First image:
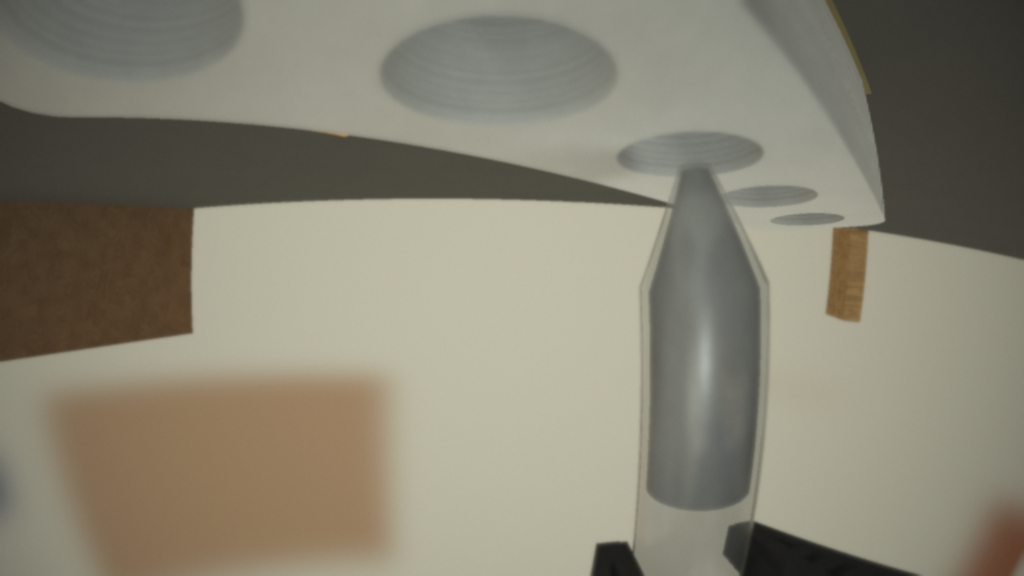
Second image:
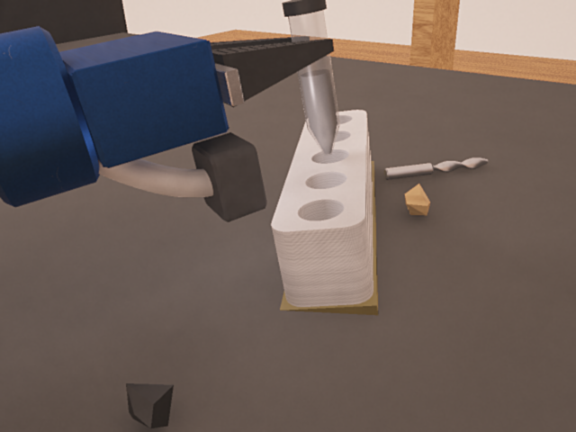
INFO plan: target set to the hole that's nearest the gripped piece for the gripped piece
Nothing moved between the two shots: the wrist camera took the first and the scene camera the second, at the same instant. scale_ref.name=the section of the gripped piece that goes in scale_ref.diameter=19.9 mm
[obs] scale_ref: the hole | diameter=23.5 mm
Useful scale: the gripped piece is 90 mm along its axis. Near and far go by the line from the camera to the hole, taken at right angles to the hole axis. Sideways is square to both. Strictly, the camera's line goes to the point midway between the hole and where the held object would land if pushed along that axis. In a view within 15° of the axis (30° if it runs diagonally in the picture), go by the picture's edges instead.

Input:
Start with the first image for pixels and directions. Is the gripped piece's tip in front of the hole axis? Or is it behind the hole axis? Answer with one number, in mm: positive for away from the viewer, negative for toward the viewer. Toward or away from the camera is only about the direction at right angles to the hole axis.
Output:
-1.1

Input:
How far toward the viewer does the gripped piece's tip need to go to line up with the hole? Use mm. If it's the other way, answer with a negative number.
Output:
-1.1

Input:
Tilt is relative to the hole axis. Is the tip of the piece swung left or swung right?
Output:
It's swung left.

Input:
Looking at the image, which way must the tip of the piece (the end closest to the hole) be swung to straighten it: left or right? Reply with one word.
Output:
right

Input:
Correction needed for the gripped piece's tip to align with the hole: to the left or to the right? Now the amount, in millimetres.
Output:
0.5 mm left
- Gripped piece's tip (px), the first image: (694,166)
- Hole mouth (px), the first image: (690,157)
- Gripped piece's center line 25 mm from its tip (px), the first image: (705,332)
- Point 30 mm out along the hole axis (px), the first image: (695,353)
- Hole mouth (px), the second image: (330,156)
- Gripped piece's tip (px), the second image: (328,154)
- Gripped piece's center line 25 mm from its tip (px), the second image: (321,114)
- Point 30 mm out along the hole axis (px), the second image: (323,109)
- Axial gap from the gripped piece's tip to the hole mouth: 1.7 mm
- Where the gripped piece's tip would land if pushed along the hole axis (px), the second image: (328,156)
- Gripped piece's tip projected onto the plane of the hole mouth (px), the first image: (693,155)

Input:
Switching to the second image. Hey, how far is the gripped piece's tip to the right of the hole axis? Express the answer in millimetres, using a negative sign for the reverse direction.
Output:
-1.1

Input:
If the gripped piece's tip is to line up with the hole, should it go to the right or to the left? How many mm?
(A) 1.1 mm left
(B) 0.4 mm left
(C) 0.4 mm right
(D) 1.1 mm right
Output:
D

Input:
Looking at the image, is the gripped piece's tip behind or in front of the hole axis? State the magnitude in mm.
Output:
0.6 mm in front

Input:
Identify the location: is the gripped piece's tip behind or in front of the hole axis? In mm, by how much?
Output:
0.6 mm in front
